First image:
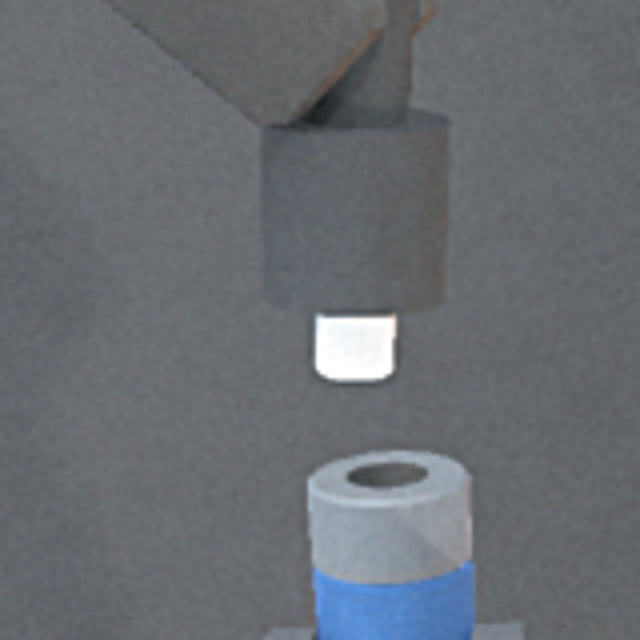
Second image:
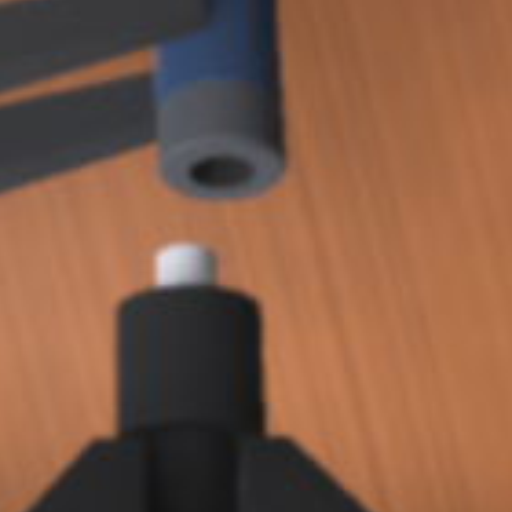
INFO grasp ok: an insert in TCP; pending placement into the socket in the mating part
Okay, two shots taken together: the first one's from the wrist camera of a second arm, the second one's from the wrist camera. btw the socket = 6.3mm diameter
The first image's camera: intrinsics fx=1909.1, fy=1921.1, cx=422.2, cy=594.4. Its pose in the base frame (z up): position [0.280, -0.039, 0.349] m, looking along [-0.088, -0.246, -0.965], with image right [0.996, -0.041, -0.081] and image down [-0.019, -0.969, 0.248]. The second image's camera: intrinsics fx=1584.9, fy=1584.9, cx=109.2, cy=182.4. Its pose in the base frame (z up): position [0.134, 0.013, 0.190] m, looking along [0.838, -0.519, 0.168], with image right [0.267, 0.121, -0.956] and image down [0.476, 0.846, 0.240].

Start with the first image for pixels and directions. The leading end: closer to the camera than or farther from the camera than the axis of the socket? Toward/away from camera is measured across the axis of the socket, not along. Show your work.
The first image: leading end at (355, 368), socket at (387, 474)
The second image: leading end at (187, 255), socket at (222, 172)
Let g be the gap along the axis, d the offset away from the first image's camera, and s the offset to the right in the first image
s ≈ -1.9 mm
In the first image it looks 7.9 mm out along the axis: 0.95 g + 0.31 d = 7.9
In the second image it looks -3.5 mm across the axis (right is positive): 0.95 d + 0.3 s = -3.5
Solving: g = 9.3 mm, d = -3.1 mm
Answer: Closer
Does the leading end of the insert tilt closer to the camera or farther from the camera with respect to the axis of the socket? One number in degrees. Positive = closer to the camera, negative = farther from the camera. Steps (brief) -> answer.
If it were straight, the insert would be seen about 75° from end-on
It's seen about 74° from end-on
Its back end leans 75 - 74 = 1° closer to the camera, so its leading end points farther from the camera
Answer: -1
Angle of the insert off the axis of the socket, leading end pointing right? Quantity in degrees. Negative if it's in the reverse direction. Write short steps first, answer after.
Leading end at (355, 368)
20 mm back along its center line: (355, 88)
If it were straight, that would be at (336, 88)
The difference has a component of 18.1 px right
At about 14.38 px/mm, that's 18.1 / 14.38 = 1.3 mm
Its back end leans asin(1.3 / 20) = 4° that way, so its leading end points left
Answer: -4
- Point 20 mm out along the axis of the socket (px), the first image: (372, 212)
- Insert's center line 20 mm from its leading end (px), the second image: (191, 466)
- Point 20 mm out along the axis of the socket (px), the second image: (228, 365)
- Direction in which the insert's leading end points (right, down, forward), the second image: [0.00, -0.90, 0.43]
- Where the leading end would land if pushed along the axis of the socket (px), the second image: (185, 169)
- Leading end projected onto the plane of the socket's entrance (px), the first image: (363, 489)
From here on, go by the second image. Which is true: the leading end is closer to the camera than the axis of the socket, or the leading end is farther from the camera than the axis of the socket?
Closer
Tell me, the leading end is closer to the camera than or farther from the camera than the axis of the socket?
Closer
